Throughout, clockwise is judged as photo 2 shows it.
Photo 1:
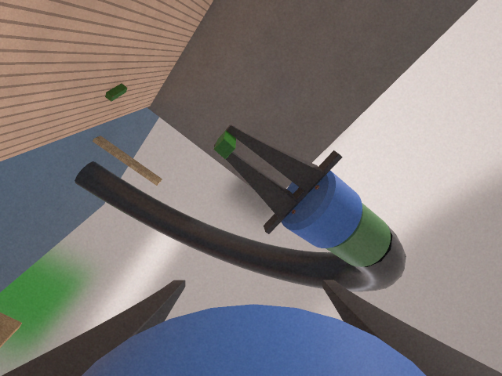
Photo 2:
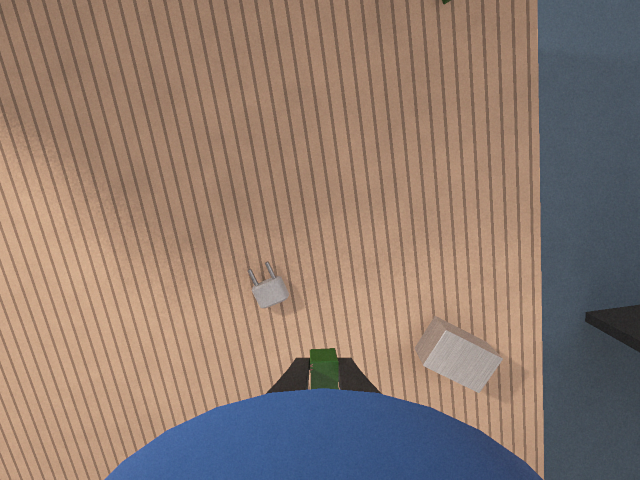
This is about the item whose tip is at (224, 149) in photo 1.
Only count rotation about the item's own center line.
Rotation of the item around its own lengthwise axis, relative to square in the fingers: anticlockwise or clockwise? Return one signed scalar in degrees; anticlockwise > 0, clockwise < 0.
4.2
